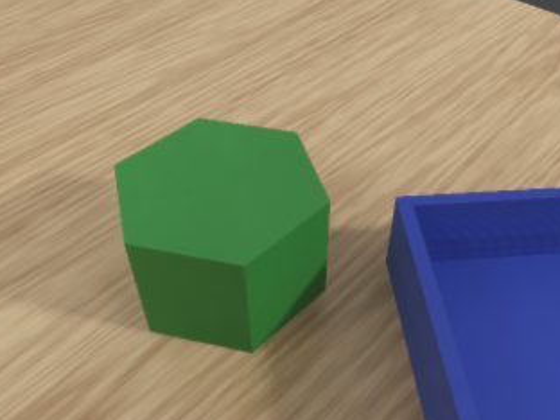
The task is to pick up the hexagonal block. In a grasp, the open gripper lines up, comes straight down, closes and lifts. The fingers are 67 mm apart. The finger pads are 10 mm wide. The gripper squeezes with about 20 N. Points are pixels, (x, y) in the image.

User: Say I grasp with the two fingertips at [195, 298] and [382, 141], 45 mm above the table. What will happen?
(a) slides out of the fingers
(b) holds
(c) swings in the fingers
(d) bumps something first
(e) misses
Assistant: e
